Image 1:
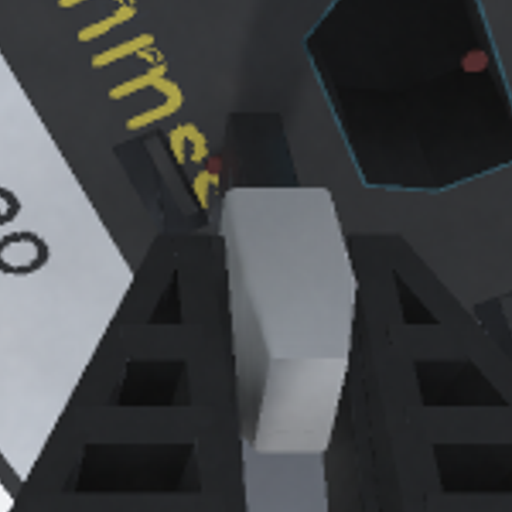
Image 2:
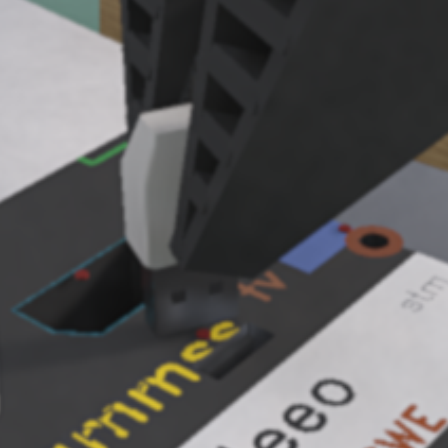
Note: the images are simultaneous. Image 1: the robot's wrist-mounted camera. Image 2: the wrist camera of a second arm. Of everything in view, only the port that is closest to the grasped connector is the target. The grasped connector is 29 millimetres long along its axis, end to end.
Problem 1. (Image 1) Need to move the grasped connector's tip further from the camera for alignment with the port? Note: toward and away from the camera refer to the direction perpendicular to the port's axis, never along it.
yes
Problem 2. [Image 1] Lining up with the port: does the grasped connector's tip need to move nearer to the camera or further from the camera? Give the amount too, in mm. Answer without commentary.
1 mm further
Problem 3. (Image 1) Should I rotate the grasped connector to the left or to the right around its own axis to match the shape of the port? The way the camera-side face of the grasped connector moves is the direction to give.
left
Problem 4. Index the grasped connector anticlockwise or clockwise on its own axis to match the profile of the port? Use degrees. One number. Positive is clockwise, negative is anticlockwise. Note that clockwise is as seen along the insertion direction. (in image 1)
-28.0
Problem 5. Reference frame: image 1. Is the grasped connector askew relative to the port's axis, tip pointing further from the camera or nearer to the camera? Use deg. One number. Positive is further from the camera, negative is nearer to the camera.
0.0
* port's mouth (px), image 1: (162, 186)
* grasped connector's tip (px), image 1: (244, 168)
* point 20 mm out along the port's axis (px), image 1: (186, 337)
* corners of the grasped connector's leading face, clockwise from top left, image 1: (227, 110), (280, 110), (261, 221), (211, 221)
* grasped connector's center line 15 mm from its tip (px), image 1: (270, 279)
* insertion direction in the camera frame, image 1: [0.00, -0.68, 0.73]
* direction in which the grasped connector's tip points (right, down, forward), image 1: [0.00, -0.68, 0.73]
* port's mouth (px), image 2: (234, 350)
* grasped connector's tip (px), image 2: (192, 318)
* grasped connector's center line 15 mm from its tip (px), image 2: (189, 221)
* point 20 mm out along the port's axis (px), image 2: (234, 218)
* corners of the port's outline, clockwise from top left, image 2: (190, 366), (248, 322), (276, 335), (218, 381)
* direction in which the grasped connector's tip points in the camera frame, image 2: [0.05, 0.76, 0.64]
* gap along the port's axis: 2 mm
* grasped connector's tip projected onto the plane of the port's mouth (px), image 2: (192, 328)
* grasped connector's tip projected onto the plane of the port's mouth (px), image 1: (242, 157)
